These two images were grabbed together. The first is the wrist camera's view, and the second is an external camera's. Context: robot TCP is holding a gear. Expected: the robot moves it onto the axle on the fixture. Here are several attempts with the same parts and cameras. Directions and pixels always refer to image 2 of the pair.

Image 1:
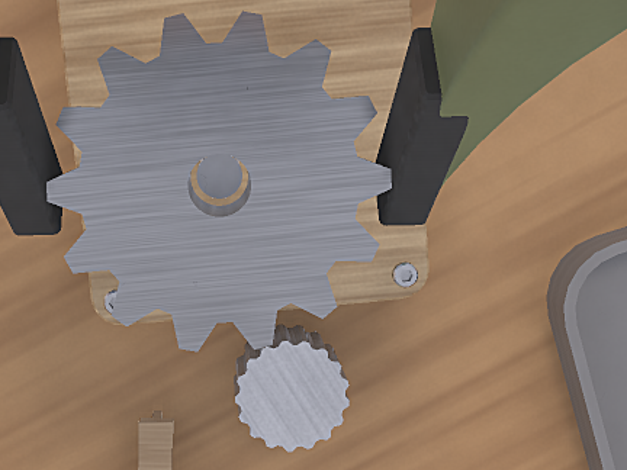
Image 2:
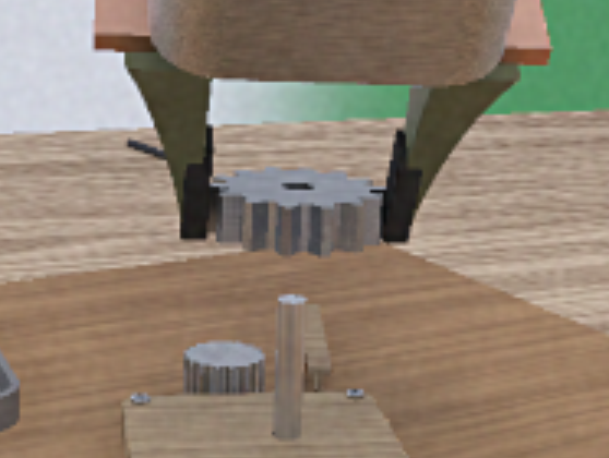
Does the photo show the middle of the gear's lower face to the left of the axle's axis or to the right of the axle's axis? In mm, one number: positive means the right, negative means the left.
0.2
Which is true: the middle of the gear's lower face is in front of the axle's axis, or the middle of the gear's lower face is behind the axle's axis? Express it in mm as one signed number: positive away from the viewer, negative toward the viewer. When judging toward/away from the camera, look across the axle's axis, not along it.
-1.4
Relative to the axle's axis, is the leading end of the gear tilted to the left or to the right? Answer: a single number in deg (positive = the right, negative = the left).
0
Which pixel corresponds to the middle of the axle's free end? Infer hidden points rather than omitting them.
[292, 299]
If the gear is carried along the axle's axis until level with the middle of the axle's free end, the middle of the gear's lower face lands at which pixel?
[292, 300]
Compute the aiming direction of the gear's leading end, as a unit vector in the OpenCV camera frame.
[-0.05, 0.96, 0.26]

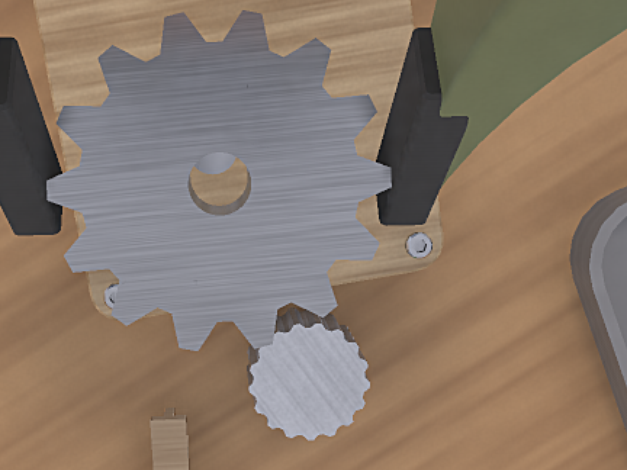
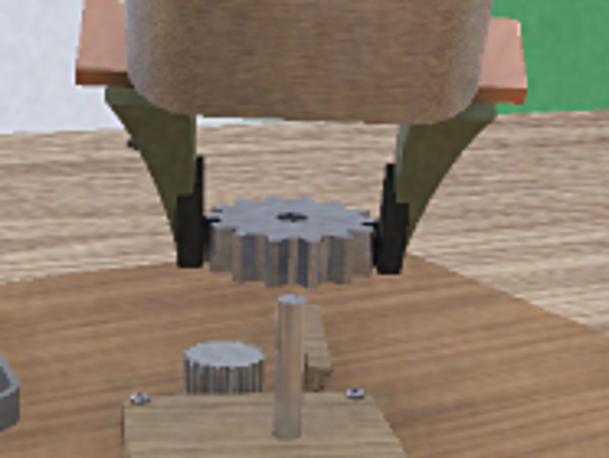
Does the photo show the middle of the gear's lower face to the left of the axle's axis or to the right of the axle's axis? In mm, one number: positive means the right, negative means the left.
-1.0
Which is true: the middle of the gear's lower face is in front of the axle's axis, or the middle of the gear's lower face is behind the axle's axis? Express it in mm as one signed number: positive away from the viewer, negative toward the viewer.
3.5
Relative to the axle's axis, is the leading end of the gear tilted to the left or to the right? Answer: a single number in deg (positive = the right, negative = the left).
0
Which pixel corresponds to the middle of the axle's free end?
[292, 299]
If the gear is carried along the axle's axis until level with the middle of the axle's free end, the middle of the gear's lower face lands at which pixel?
[288, 295]
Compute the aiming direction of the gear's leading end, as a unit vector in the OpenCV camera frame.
[-0.05, 0.96, 0.28]
